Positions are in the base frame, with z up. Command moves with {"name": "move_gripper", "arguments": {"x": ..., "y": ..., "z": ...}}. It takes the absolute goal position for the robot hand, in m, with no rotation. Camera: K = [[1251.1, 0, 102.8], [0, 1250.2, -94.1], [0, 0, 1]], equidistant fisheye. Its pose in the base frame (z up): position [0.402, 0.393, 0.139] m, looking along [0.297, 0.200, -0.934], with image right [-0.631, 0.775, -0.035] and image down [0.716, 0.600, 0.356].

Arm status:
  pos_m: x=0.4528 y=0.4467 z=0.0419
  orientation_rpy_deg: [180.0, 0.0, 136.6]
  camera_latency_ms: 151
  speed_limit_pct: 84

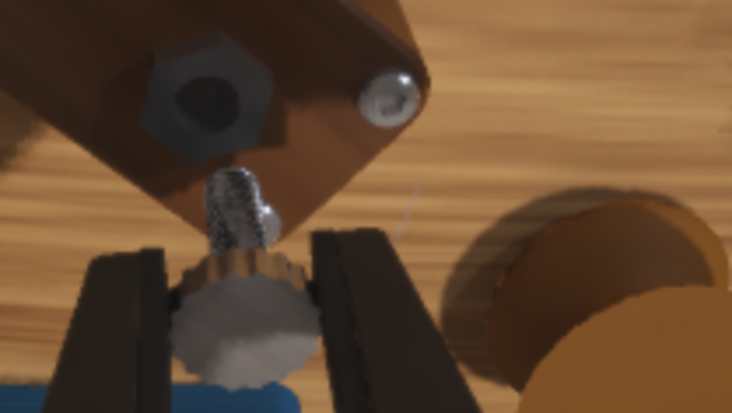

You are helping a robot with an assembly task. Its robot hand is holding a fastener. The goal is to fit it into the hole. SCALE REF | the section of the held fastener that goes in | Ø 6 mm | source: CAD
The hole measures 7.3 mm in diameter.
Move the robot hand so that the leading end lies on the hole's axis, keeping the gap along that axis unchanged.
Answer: {"name": "move_gripper", "arguments": {"x": 0.4479, "y": 0.4390, "z": 0.0419}}
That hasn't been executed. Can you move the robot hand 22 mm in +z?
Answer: {"name": "move_gripper", "arguments": {"x": 0.4528, "y": 0.4467, "z": 0.0639}}
